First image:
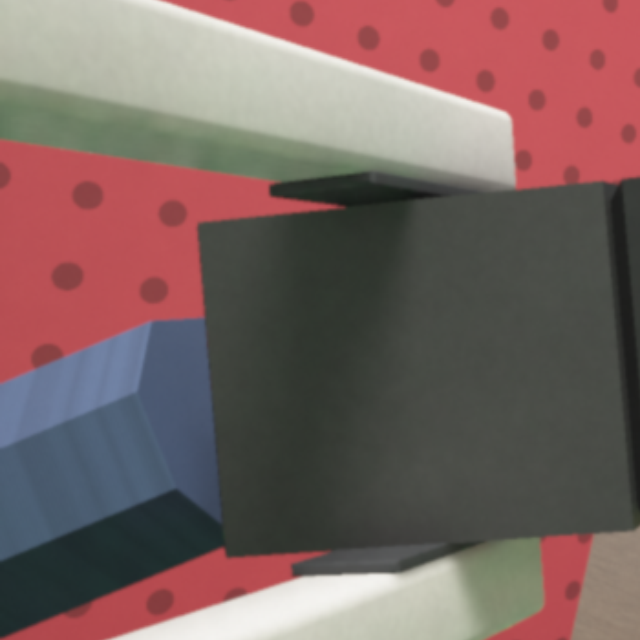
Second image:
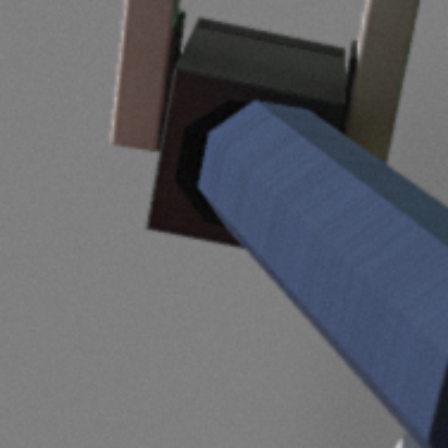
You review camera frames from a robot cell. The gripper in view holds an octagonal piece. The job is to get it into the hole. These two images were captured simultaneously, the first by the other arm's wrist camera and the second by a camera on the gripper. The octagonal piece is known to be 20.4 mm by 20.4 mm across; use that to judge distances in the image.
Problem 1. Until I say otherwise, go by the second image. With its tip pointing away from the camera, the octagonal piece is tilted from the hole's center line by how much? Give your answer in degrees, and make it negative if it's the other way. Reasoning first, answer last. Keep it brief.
Tip at (267, 169)
50 mm back along its center line: (376, 267)
If it were straight, that would be at (249, 284)
The difference has a component of 33.4 px towards the camera
At about 7.66 px/mm, that's 33.4 / 7.66 = 4.4 mm
Its tail end leans asin(4.4 / 50) = 5° that way, so its tip points away from the camera
=> +5
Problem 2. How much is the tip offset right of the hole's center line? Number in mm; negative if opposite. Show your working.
Tip at (267, 169), hole at (244, 167)
Gap along the axis ≈ 6.4 mm
Pushed straight in, it lands at (269, 158)
Its miss has a component of 23.1 px right
Scale that way ≈ 6.39 px/mm
Offset = 23.1 / 6.39 = 3.6 mm
=> +3.6
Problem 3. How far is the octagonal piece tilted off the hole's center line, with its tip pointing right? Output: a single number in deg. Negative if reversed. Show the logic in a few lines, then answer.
Tip at (267, 169)
50 mm back along its center line: (376, 267)
If it were straight, that would be at (249, 284)
The difference has a component of 122.1 px right
At about 8.19 px/mm, that's 122.1 / 8.19 = 14.9 mm
Its tail end leans asin(14.9 / 50) = 17° that way, so its tip points left
=> -17
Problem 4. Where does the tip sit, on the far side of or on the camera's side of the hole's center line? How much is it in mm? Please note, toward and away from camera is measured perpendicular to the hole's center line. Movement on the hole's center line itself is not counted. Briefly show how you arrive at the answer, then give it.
The second image: tip at (267, 169), hole at (244, 167)
The first image: tip at (222, 424), hole at (300, 376)
Let g be the gap along the axis, d the offset away from the second image's camera, and s the offset to the right in the second image
s ≈ 3.6 mm
In the second image it looks -0.5 mm out along the axis: 0.28 g + 0.96 d - 0.03 s = -0.5
In the first image it looks 6.7 mm out along the axis: 0.86 g - 0.51 d - 0.01 s = 6.7
Solving: g = 6.5 mm, d = -2.3 mm
=> Camera's side, 2.3 mm
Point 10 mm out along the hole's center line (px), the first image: (198, 385)
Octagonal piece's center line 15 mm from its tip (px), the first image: (69, 487)
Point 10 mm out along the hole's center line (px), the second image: (240, 186)
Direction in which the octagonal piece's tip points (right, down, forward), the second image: [-0.31, -0.31, 0.90]
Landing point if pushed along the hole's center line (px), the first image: (289, 418)
